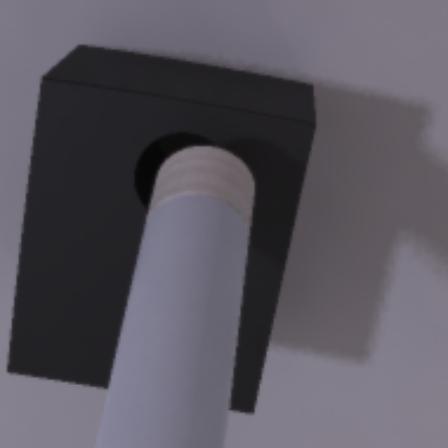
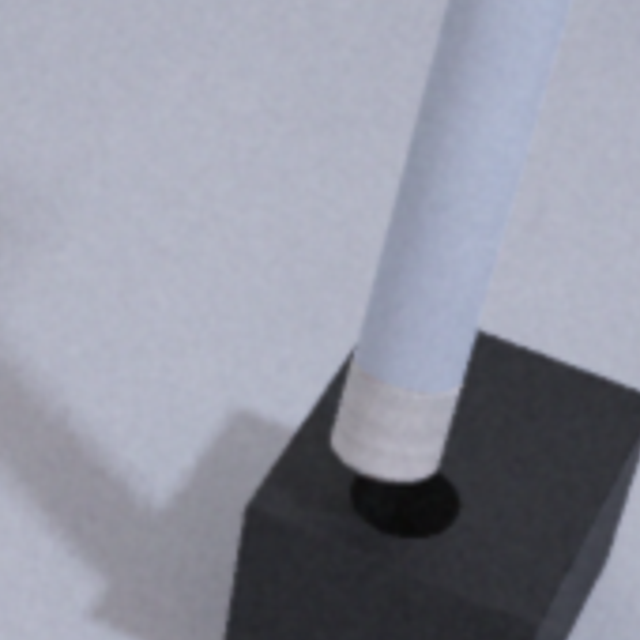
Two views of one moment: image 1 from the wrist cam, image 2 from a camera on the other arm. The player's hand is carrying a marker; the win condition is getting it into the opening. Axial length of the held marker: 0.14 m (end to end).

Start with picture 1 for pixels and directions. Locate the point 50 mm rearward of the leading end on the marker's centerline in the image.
[165, 416]
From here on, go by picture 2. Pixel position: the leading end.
[382, 458]
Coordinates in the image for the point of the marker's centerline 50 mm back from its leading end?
[479, 109]
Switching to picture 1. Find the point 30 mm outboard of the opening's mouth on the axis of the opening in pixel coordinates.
[163, 236]
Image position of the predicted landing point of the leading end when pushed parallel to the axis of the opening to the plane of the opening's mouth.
[209, 171]
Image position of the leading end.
[205, 184]
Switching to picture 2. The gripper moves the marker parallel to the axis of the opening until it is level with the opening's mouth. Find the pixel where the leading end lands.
[374, 496]
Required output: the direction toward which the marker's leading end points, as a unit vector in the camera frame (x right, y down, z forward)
[-0.17, 0.87, 0.46]
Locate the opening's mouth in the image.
[405, 498]
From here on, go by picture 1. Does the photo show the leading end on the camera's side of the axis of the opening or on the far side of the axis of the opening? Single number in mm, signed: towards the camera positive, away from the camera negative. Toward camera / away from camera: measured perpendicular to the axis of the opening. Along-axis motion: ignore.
2.3
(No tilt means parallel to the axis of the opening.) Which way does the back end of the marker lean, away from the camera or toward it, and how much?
Away from the camera, 18 degrees.
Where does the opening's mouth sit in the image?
[182, 179]
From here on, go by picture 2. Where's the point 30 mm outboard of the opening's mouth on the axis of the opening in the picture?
[441, 334]
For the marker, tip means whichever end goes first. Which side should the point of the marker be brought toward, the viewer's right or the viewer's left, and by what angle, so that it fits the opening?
The viewer's right, 3°
